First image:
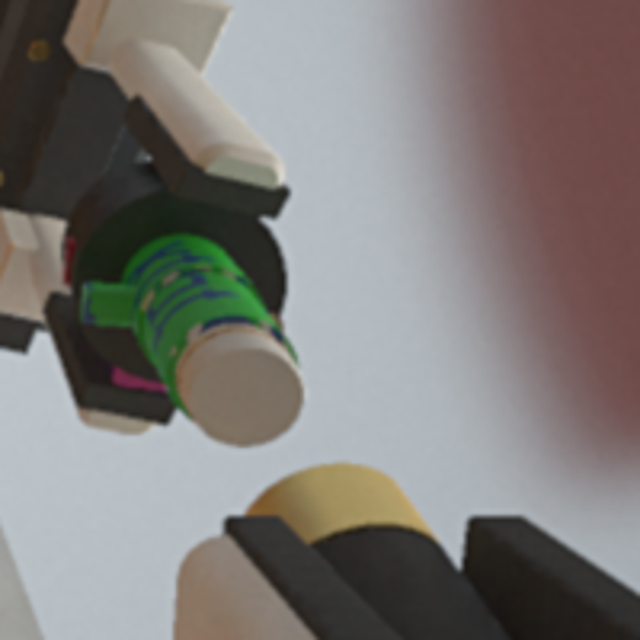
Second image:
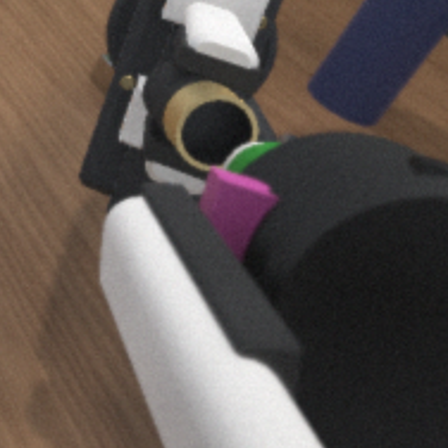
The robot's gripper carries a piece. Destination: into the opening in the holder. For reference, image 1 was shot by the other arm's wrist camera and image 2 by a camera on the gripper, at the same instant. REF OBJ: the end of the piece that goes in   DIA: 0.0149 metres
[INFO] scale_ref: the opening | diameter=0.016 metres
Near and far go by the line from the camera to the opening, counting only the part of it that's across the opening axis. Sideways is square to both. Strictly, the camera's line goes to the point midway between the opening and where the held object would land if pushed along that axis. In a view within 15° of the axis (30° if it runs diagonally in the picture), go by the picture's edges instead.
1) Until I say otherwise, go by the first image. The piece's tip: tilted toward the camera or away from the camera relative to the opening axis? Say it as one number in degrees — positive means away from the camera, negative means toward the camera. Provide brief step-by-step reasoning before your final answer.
Tip at [246, 398]
50 mm back along its center line: [174, 282]
If it were straight, that would be at [141, 221]
The difference has a component of 63.5 px away from the camera
At about 4.78 px/mm, that's 63.5 / 4.78 = 13.3 mm
Its back end leans asin(13.3 / 50) = 15° that way, so its tip points toward the camera
So: -15
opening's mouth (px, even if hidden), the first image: [321, 526]
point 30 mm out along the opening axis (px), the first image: [227, 368]
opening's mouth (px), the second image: [216, 133]
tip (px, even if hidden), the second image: [261, 178]
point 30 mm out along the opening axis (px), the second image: [276, 194]
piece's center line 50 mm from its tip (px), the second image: [355, 270]
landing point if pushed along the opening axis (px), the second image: [217, 132]
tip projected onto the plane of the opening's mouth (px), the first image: [322, 526]
